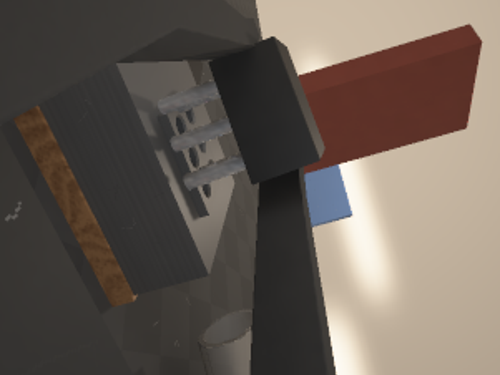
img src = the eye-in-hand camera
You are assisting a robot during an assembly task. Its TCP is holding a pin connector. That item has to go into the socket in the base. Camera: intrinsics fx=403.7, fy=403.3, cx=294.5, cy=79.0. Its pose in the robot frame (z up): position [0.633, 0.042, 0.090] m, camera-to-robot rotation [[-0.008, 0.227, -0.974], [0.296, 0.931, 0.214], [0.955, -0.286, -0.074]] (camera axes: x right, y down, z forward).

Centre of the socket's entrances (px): (198, 149)
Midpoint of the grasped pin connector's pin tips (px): (182, 142)
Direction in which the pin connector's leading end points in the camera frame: [-0.93, 0.36, 0.11]
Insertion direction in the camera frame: [-0.96, 0.29, 0.07]
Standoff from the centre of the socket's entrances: 2 mm
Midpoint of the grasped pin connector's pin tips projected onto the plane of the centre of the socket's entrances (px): (175, 144)
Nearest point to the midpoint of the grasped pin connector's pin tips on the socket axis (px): (204, 147)

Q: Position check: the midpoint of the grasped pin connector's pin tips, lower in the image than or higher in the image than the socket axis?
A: Higher

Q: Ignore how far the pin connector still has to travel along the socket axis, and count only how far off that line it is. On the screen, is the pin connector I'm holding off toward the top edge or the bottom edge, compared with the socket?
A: top

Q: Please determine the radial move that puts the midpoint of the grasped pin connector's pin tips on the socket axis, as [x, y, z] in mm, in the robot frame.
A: [-16.4, 9.1, 0.0]

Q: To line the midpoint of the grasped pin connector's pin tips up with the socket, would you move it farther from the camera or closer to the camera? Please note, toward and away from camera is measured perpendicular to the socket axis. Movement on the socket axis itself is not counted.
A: Farther

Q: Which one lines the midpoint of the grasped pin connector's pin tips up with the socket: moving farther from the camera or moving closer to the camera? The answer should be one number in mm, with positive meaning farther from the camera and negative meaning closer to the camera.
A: 18

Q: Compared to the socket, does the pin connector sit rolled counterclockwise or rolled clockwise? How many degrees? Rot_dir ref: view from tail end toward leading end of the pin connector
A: 19 degrees clockwise

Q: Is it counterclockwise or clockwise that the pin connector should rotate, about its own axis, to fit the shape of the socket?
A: Counterclockwise

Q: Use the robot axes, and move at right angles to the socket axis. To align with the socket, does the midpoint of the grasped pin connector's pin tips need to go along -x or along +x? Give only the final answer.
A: -x

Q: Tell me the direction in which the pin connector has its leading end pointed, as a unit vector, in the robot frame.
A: [-0.01, 0.08, -1.00]

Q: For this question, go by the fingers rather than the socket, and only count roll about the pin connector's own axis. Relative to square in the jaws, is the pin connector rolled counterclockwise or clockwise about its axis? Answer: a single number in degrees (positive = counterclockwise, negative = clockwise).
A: -19

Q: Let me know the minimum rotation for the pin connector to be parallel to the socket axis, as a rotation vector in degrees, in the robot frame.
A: [-5, -1, 0]

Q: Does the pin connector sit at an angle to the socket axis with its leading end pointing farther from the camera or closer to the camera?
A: Farther

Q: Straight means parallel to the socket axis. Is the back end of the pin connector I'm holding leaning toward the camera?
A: Yes.
